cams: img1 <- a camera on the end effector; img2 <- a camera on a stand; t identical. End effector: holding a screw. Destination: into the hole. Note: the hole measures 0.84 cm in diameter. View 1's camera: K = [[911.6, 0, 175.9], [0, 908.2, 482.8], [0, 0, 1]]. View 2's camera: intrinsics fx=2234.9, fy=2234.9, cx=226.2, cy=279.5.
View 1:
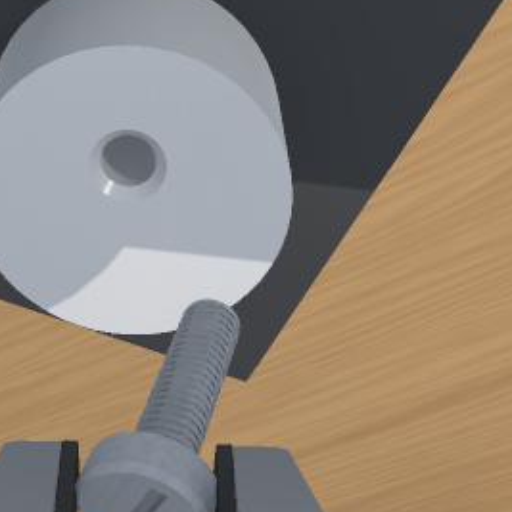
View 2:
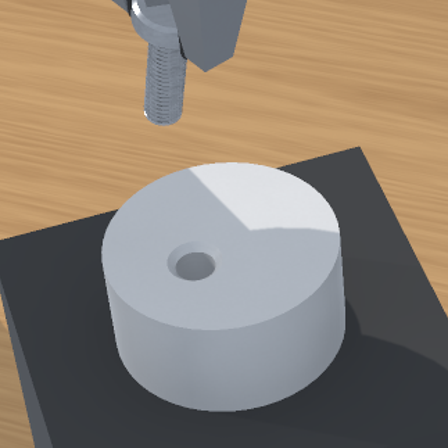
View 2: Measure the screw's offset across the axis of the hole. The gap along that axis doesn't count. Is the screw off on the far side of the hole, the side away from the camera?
Yes
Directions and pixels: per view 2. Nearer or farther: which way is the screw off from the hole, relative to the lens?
Farther
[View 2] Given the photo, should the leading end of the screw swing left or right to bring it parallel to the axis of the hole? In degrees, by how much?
right, 8°
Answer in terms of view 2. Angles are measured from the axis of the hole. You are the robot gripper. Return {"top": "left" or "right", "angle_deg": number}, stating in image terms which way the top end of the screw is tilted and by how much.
{"top": "right", "angle_deg": 8}
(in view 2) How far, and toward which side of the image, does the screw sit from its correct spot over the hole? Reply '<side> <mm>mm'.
left 2mm
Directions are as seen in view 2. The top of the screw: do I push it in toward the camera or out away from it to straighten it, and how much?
Out away from the camera, 13 degrees
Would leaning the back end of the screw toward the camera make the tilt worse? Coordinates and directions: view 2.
Yes
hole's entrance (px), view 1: (128, 166)
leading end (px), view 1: (212, 322)
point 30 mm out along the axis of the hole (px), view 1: (121, 287)
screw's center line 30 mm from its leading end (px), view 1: (150, 486)
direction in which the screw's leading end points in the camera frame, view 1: [0.25, -0.72, 0.65]
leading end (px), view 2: (162, 111)
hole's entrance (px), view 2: (194, 260)
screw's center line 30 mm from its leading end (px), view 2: (171, 15)
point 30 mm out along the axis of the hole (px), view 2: (180, 153)
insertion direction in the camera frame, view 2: [0.09, 0.70, 0.71]
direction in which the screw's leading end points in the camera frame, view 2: [-0.08, 0.55, 0.83]
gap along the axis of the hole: 31 mm
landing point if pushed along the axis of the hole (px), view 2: (178, 220)
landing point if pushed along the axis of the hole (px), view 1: (205, 197)
